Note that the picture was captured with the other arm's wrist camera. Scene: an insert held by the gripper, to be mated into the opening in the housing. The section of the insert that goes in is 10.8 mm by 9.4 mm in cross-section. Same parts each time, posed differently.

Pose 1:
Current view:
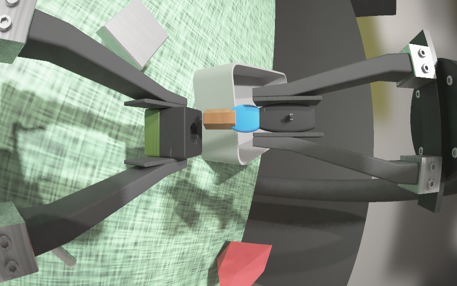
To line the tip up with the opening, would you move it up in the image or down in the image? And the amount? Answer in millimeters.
Down, 7.0 mm
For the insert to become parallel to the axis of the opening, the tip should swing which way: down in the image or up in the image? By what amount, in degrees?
0.0°
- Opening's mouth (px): (194, 132)
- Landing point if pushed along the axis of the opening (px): (194, 119)
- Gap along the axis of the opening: 6.6 mm

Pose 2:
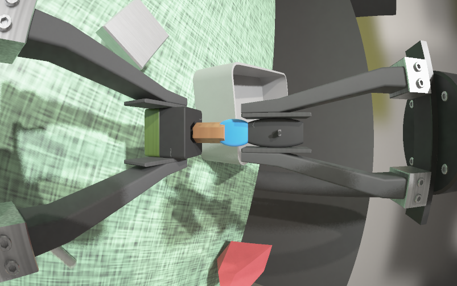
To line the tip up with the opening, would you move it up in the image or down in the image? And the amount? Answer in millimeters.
0.0 mm
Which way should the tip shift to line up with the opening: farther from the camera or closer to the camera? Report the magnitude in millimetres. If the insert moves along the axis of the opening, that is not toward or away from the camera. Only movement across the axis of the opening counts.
0.0 mm
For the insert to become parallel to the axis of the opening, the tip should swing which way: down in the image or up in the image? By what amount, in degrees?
0.0°
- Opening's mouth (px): (194, 132)
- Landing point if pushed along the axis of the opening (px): (194, 132)
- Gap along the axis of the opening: 1.0 mm

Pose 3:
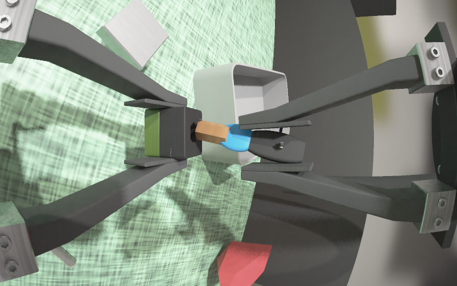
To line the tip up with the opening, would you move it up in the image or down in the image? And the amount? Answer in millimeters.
Down, 1.7 mm
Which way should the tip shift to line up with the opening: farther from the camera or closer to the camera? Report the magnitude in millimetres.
Closer, 0.1 mm
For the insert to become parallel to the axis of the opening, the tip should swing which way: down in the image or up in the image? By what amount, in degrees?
Down, 11.9°
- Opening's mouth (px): (194, 132)
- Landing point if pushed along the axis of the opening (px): (194, 129)
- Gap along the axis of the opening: 2.6 mm

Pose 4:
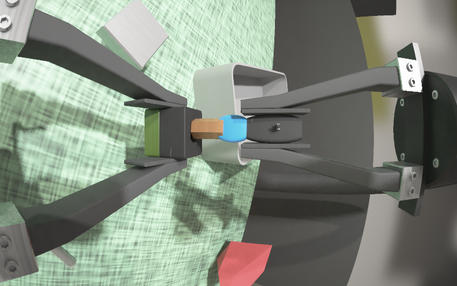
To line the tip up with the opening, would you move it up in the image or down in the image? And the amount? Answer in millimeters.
Down, 2.2 mm
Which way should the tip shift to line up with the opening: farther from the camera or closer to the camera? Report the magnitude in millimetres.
Farther, 1.3 mm
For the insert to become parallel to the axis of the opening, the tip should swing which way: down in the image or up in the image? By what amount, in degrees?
Down, 0.3°
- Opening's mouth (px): (194, 132)
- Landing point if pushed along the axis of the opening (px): (193, 128)
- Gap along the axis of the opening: 0.3 mm

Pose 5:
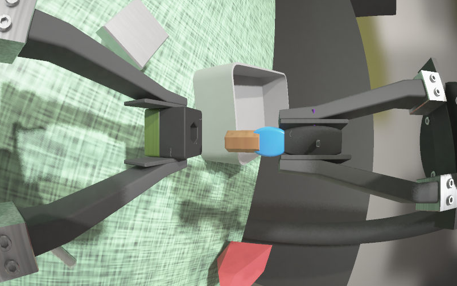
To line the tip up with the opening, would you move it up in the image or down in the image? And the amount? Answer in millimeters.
Up, 4.3 mm
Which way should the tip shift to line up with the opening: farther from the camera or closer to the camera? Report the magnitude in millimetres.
Farther, 2.3 mm
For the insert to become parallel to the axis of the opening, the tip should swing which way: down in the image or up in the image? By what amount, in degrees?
Up, 0.2°
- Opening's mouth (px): (194, 132)
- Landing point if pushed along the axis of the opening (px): (192, 140)
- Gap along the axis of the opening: 18.8 mm

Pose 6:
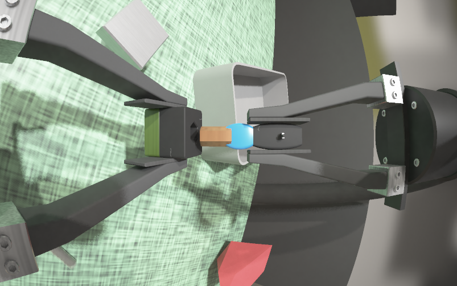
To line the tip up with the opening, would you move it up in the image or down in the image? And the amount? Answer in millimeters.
Up, 2.0 mm
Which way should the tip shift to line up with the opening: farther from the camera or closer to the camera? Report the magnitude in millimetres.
Closer, 2.1 mm
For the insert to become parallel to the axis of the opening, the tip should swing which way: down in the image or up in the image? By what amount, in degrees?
Up, 0.2°
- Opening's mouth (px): (194, 132)
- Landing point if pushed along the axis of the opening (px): (195, 136)
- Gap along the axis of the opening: 2.9 mm
